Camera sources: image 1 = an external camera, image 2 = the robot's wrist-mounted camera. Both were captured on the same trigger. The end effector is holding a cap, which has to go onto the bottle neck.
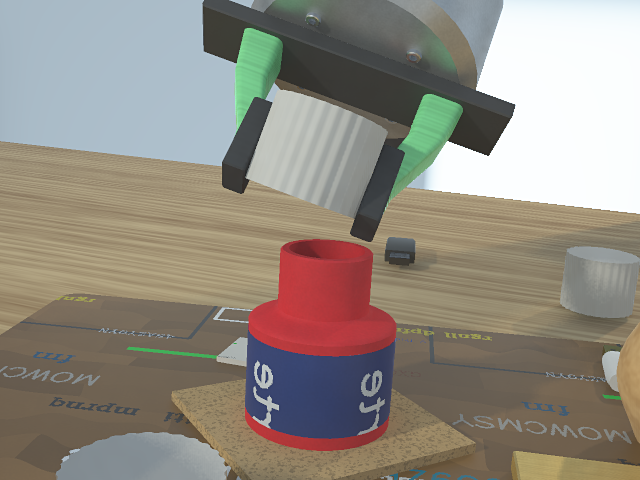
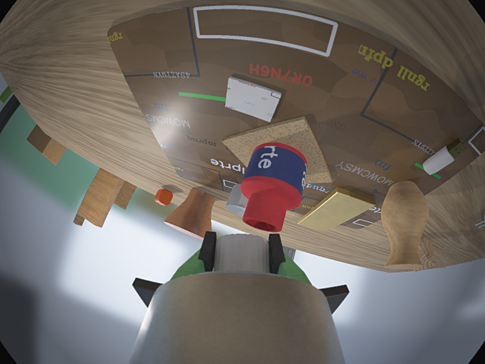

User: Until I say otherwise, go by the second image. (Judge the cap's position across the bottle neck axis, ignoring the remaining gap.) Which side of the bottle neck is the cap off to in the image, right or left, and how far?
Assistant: Left, 9.1 mm
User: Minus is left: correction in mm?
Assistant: 9.1 mm
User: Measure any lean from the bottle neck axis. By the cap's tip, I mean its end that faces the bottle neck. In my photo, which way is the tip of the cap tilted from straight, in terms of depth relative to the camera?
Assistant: Away from the camera
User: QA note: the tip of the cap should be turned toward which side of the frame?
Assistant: Right
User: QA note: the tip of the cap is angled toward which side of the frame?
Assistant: Left
